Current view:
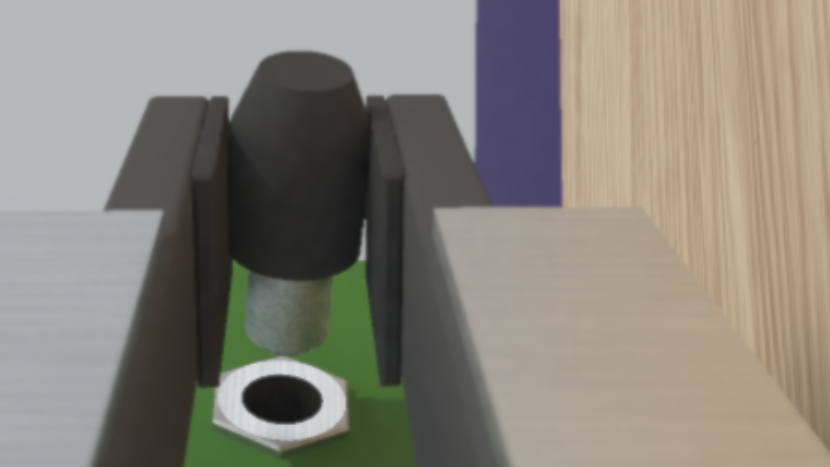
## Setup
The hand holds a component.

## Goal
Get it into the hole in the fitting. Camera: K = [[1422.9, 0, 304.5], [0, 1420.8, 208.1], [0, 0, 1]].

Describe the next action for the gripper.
It's lined up and straight, so guide it straight in.

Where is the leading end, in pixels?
x=286, y=339

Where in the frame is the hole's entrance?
x=282, y=399

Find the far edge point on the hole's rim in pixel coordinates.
x=283, y=374

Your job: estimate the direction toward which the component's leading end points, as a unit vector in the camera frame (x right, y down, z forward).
[-0.07, 0.86, 0.50]

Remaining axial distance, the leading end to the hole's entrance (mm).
9.3 mm

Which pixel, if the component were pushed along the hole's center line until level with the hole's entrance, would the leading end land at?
x=281, y=398
